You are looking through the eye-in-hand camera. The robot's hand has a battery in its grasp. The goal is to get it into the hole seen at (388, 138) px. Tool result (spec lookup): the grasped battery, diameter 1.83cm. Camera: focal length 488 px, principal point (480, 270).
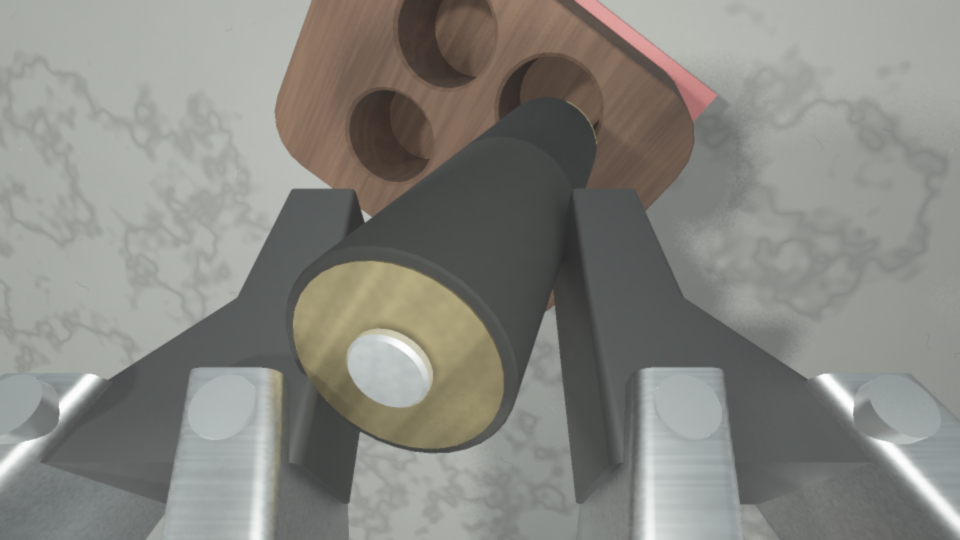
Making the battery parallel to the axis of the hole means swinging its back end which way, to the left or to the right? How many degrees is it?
0 deg

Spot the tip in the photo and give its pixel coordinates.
(546, 148)

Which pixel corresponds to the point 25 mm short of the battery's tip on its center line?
(516, 190)

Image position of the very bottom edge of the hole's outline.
(392, 182)

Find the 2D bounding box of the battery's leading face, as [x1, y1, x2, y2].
[498, 96, 596, 195]

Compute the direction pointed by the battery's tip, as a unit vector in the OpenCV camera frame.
[0.28, -0.45, 0.85]

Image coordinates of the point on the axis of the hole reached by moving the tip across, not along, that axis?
(383, 141)

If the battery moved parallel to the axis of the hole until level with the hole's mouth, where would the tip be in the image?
(548, 145)

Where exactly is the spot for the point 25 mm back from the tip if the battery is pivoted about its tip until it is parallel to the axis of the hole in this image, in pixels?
(517, 190)
